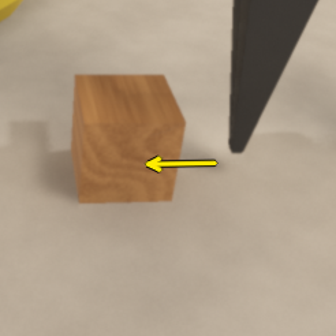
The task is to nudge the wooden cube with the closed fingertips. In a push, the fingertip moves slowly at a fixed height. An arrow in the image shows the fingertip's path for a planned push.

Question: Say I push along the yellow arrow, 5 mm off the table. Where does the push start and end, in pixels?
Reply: From (214, 163) to (148, 164)

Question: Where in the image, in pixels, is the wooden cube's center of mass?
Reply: (122, 137)

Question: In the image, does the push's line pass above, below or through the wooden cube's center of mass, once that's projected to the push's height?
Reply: Through it

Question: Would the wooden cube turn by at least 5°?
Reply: No
